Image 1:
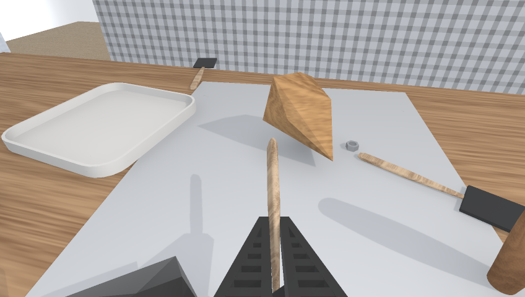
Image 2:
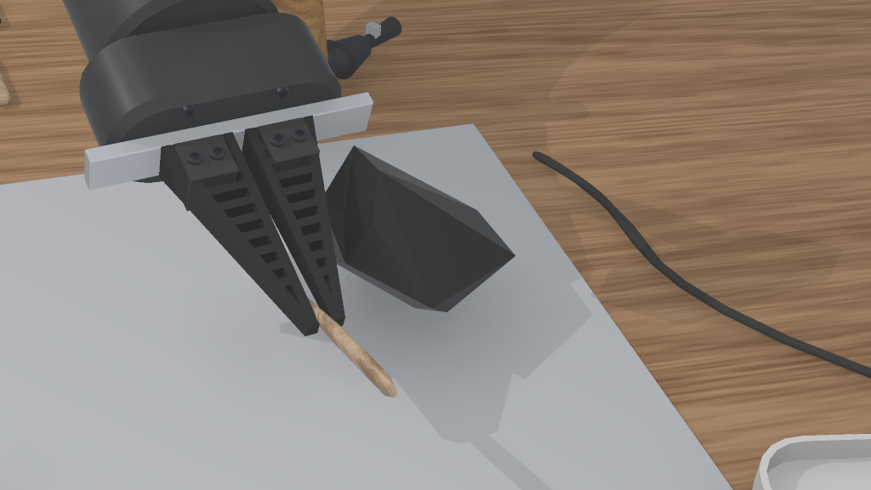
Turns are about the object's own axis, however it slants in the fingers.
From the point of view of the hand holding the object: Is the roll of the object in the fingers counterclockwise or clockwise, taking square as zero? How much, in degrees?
Clockwise, 20°
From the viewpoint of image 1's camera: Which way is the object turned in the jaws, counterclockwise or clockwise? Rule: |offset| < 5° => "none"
Clockwise
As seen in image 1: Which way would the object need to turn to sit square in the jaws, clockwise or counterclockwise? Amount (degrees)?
Counterclockwise, 20°
